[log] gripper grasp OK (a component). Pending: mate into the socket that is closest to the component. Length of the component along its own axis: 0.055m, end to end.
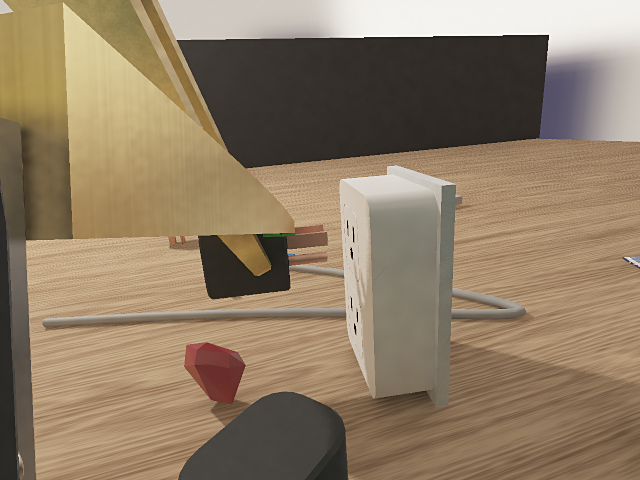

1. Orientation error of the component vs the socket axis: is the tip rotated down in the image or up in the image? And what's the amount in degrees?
0°

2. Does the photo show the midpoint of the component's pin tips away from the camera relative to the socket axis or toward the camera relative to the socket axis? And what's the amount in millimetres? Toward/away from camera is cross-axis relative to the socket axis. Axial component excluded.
Hard to tell from this view: probably between 9 mm toward and 2 mm away. I'd look again from closer, or from another side.
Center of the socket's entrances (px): (351, 241)
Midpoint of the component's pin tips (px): (326, 244)
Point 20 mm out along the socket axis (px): (309, 246)
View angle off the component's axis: 83°
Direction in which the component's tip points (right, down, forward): [0.99, -0.11, 0.11]
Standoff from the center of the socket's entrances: 12 mm
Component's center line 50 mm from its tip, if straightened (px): (217, 256)
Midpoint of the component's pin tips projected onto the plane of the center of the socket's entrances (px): (351, 242)
